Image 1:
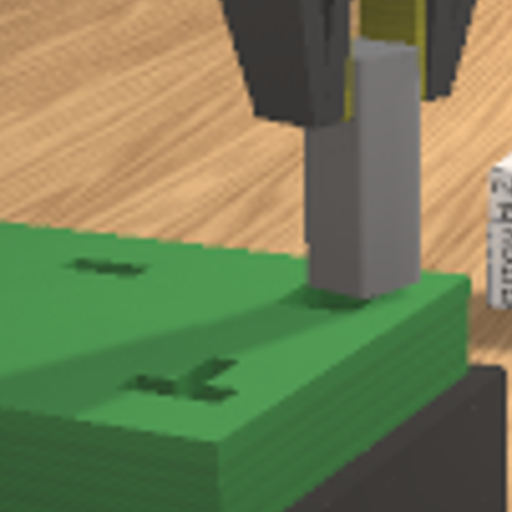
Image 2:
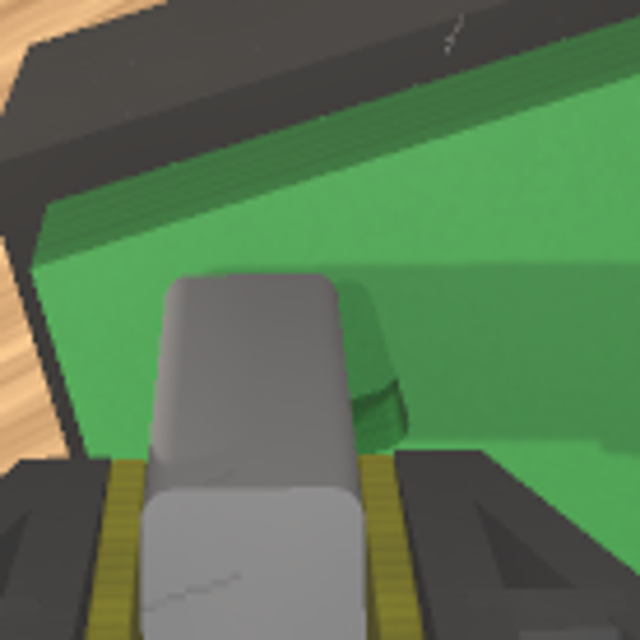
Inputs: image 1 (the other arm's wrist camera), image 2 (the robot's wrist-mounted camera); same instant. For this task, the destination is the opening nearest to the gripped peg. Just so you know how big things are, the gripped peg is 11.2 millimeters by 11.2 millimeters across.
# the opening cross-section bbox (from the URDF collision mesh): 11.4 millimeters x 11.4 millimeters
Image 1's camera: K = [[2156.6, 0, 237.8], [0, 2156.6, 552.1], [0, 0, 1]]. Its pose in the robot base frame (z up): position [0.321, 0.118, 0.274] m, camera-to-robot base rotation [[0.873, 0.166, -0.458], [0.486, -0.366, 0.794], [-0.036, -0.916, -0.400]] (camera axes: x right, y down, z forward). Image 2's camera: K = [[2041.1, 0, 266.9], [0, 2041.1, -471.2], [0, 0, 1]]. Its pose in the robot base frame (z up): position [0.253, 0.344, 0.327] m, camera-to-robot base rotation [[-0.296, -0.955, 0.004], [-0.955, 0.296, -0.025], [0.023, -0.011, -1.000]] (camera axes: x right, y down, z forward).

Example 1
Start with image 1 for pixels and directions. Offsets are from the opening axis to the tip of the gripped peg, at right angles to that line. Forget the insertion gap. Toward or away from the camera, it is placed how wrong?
Too far away from the camera
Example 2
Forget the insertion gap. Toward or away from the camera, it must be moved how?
Toward the camera
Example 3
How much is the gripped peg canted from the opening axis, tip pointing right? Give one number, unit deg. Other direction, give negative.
-0.1
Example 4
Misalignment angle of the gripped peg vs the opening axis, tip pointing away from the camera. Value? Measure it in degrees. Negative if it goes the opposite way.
-1.0
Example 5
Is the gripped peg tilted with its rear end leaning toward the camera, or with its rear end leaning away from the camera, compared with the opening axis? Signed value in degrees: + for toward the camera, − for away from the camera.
-1.0
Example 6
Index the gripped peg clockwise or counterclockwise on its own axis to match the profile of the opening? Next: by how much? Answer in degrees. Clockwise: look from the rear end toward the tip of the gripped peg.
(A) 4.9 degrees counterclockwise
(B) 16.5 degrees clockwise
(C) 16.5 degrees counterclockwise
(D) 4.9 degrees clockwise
C
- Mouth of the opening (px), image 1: (332, 295)
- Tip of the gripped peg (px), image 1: (362, 282)
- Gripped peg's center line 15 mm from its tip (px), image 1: (361, 166)
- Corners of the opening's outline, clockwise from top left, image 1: (271, 303), (313, 279), (392, 288), (352, 313)
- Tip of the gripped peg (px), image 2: (252, 360)
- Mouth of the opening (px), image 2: (306, 383)
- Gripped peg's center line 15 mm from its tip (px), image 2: (252, 467)
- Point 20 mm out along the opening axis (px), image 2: (321, 530)
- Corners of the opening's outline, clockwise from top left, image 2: (197, 326), (364, 273), (416, 440), (249, 494)
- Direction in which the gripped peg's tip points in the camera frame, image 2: [-0.01, 0.00, 1.00]
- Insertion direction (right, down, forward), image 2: [-0.02, 0.01, 1.00]
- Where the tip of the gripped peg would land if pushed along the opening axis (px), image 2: (252, 352)
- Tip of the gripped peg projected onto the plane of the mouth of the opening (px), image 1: (363, 292)
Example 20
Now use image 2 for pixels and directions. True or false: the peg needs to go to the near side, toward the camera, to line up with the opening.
False
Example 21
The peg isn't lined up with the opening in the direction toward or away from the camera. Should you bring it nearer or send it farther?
Farther
